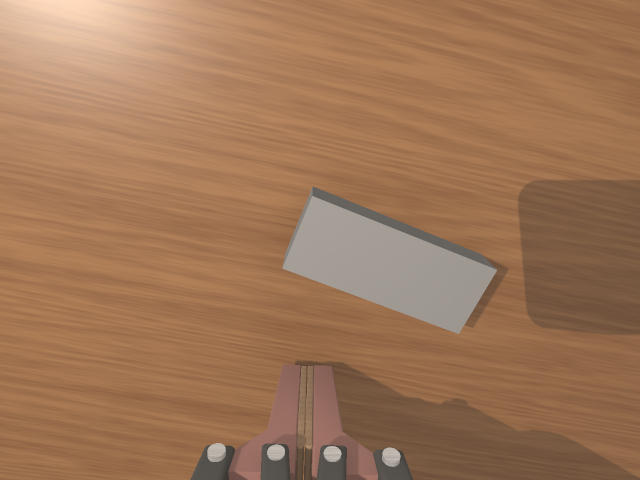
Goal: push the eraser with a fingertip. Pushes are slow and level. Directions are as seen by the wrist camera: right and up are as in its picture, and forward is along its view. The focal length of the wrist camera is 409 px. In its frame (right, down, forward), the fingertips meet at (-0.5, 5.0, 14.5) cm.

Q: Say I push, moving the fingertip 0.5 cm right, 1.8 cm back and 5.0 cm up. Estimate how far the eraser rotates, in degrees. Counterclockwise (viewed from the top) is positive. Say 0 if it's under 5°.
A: -32

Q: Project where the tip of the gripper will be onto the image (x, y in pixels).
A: (319, 240)

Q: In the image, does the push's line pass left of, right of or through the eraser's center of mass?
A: Left of it
